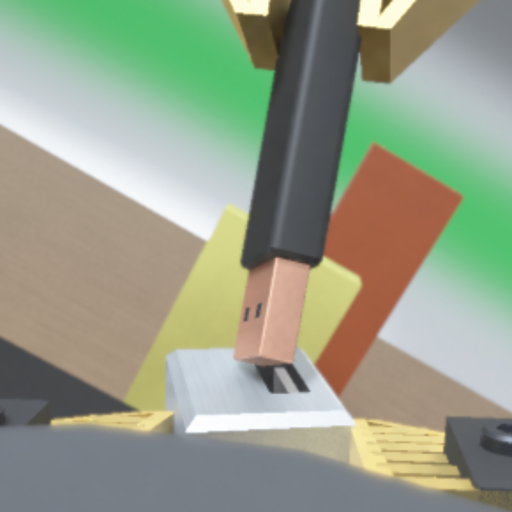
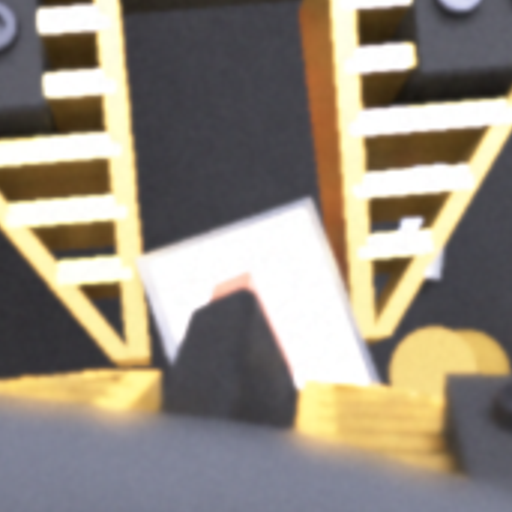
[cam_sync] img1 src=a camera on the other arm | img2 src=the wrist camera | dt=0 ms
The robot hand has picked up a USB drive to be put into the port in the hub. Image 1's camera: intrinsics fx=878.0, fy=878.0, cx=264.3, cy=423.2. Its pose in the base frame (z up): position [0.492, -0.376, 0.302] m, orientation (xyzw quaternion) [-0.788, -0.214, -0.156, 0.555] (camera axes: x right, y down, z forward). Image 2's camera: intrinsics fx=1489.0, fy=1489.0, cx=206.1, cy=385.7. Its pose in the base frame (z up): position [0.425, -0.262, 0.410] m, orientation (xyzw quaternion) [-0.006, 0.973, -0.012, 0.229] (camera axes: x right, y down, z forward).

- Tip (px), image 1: (261, 361)
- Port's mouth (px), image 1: (280, 375)
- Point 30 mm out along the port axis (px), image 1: (291, 128)
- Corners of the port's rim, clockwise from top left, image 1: (251, 359), (289, 358), (311, 392), (270, 394)
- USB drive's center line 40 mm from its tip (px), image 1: (317, 46)
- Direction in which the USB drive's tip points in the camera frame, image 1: [-0.18, 0.98, -0.02]
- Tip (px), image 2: (254, 327)
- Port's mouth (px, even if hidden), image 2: (234, 357)
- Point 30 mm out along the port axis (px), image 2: (240, 309)
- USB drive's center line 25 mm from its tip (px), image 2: (240, 407)
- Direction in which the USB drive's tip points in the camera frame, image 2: [0.08, -0.32, 0.95]
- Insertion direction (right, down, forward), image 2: [0.00, 0.12, 0.99]
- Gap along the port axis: 3 mm
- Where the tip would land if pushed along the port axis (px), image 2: (254, 331)
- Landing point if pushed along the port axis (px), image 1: (260, 381)

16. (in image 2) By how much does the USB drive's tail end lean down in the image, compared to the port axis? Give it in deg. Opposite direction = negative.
25

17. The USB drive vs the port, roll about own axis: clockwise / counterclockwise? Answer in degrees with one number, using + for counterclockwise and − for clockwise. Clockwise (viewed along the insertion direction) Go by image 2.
4

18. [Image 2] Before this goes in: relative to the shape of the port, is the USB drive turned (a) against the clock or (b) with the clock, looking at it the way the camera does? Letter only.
a

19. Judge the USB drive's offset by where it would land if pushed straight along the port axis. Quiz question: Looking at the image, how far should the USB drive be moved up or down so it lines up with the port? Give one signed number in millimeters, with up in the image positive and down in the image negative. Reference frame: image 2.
-3 mm

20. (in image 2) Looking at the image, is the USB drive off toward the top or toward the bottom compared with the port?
It's off toward the top of the image.

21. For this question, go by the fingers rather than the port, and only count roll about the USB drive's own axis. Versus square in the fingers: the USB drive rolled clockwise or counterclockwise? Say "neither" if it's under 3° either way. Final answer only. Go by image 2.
Counterclockwise

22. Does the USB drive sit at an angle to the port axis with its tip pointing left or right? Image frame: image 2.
Right

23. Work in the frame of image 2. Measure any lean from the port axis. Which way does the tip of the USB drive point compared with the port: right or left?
Right
